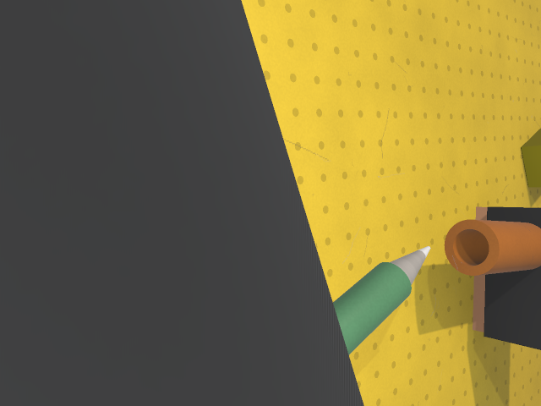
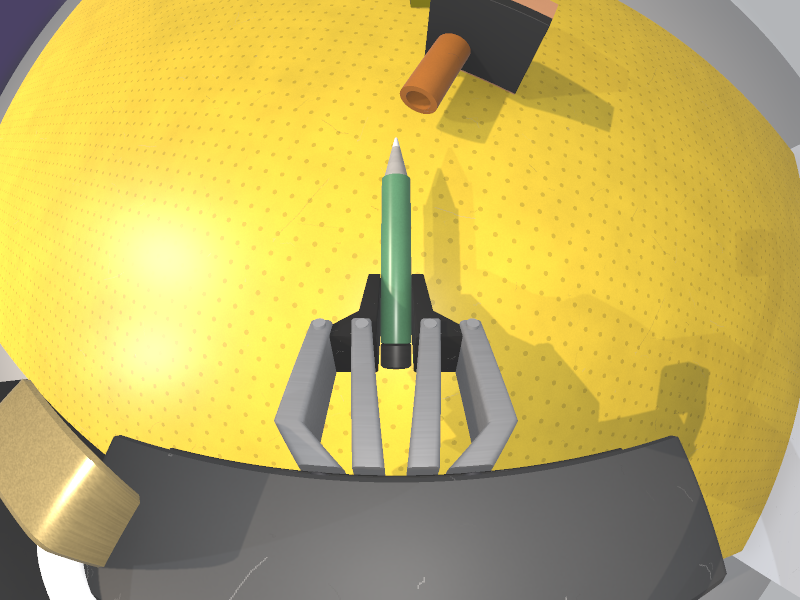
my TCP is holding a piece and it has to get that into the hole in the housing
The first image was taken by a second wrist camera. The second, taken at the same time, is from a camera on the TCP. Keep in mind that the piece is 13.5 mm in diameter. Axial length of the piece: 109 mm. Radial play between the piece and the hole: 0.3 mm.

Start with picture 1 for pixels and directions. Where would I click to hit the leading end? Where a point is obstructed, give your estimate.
x=428, y=247
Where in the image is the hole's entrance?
x=470, y=247
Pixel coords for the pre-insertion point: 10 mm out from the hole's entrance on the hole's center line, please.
x=457, y=247
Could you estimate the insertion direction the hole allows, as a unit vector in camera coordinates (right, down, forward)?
[0.77, 0.07, 0.64]
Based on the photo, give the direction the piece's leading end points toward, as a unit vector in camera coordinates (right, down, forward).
[0.71, -0.38, 0.59]
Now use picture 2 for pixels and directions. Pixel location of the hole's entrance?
x=418, y=100
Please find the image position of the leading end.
x=396, y=138
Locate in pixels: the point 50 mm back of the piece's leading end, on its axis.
x=396, y=233
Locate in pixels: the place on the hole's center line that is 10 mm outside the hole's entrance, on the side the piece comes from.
x=410, y=113
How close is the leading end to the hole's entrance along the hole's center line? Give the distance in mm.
26.0 mm
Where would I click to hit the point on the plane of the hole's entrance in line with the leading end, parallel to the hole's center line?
x=418, y=102
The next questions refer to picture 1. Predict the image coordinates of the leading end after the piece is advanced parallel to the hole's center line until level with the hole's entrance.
x=464, y=246
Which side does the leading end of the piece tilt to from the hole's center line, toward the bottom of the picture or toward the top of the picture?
up
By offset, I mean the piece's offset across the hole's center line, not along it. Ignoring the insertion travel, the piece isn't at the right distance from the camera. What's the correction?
Bring it closer to the camera.
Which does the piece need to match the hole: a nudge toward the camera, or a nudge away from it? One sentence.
It needs a nudge toward the camera.
